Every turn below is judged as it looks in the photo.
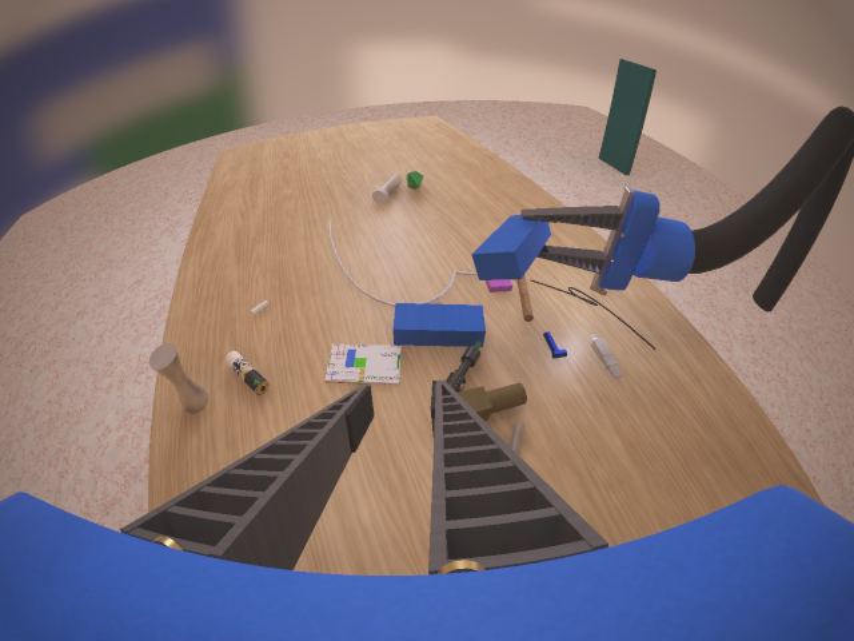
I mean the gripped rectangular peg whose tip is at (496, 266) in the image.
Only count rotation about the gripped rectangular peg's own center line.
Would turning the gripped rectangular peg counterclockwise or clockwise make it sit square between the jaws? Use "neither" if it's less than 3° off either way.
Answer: Clockwise
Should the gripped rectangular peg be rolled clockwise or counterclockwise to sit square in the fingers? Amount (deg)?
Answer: Clockwise, 25.8°
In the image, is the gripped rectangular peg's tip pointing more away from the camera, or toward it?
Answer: Toward
